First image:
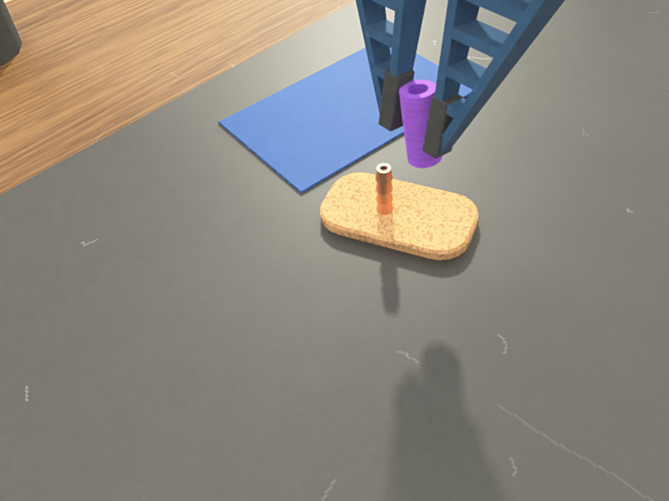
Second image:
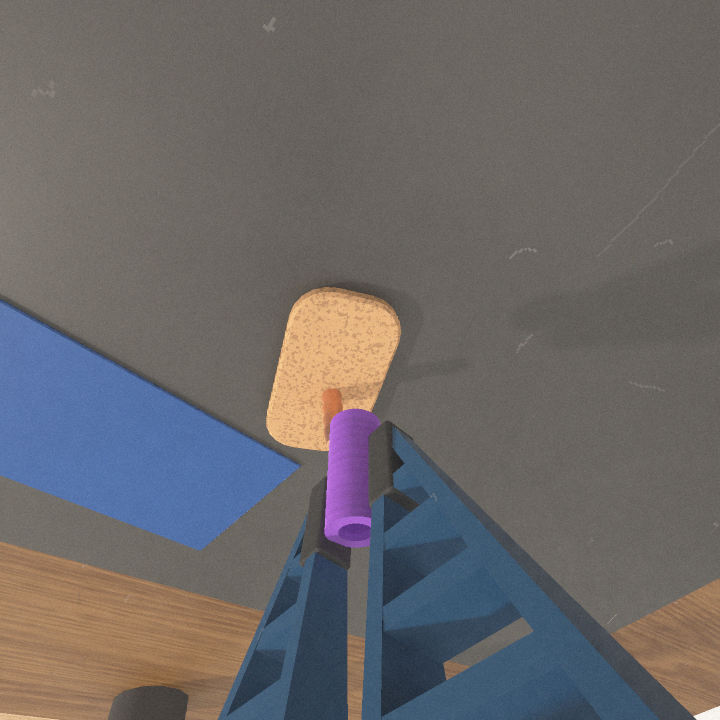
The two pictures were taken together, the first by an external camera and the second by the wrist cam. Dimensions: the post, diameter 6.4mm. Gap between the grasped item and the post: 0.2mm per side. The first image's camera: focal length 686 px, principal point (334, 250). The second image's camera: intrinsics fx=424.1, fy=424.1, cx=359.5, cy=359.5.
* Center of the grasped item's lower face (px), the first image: (424, 158)
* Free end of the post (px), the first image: (383, 168)
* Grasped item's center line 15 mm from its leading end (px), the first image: (421, 120)
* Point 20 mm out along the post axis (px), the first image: (382, 123)
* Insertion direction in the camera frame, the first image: [0.07, 0.67, 0.74]
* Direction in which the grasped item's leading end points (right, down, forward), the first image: [0.17, 0.74, 0.65]
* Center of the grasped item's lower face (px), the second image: (355, 424)
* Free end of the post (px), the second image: (335, 443)
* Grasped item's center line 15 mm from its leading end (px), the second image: (355, 479)
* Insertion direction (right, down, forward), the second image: [-0.11, -0.56, 0.82]
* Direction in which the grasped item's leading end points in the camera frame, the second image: [-0.01, -0.65, 0.76]
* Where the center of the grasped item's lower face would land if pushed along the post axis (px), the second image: (351, 401)
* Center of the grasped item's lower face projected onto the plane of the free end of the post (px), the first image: (424, 177)

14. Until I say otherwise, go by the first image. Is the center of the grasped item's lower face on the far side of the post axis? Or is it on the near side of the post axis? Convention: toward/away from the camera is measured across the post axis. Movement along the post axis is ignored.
Near side

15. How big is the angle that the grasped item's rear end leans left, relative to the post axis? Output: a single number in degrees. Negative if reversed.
6

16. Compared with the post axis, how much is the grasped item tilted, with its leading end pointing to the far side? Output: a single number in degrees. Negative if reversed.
-6
